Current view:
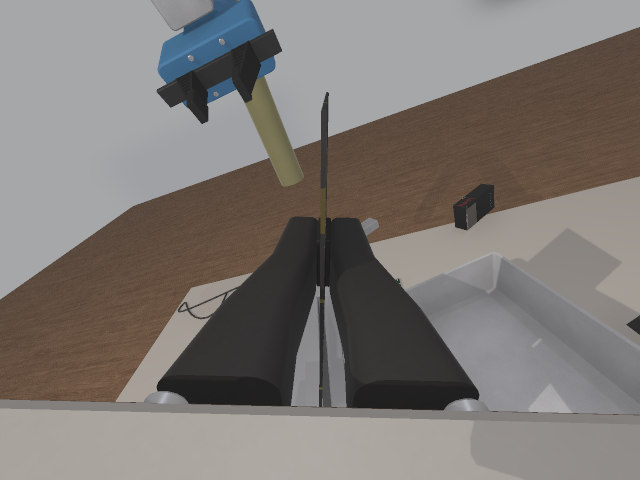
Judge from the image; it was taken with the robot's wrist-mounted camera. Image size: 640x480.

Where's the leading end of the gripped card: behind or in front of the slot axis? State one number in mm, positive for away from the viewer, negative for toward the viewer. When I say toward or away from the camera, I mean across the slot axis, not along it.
-1

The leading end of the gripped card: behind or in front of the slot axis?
in front

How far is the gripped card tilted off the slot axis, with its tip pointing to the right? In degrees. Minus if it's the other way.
-10

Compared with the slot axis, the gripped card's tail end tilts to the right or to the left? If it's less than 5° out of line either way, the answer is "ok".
right

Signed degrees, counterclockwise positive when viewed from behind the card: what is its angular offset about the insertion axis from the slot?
-4

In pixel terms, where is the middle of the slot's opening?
[322, 342]

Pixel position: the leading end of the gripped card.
[322, 342]

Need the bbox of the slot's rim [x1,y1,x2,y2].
[317, 295, 331, 415]

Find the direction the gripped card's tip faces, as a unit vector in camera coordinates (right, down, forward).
[-0.02, 0.85, 0.52]

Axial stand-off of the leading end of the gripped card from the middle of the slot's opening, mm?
2 mm

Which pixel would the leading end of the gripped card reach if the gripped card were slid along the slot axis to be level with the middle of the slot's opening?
[323, 345]

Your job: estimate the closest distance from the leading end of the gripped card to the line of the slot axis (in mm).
1 mm
